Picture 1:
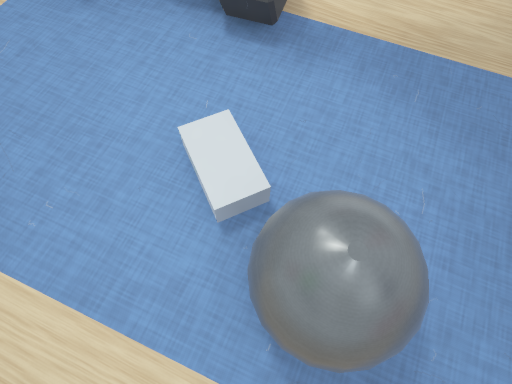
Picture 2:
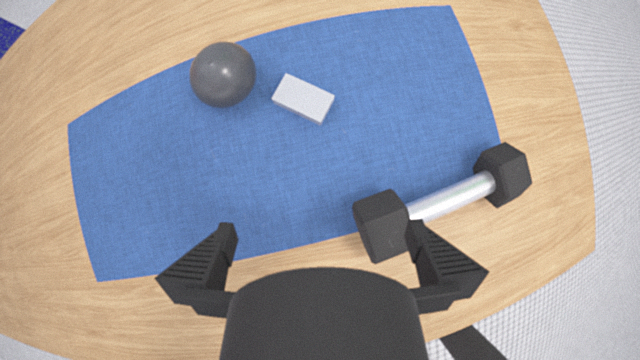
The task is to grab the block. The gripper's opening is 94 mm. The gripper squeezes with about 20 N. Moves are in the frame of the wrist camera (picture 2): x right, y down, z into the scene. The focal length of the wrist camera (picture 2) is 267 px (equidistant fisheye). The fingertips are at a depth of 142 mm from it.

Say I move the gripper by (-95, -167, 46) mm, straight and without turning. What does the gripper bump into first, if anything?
Nothing

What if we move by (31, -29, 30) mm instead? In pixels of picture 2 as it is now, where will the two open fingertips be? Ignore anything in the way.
(296, 178) and (434, 175)

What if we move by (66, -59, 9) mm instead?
(354, 127) and (490, 131)

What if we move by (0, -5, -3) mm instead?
(234, 223) and (407, 219)

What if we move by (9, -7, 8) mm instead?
(255, 217) and (417, 213)

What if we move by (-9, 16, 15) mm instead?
(231, 251) and (382, 250)

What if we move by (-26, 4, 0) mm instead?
(196, 236) and (360, 237)

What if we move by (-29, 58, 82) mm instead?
(237, 274) and (341, 275)

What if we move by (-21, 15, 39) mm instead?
(225, 240) and (358, 240)
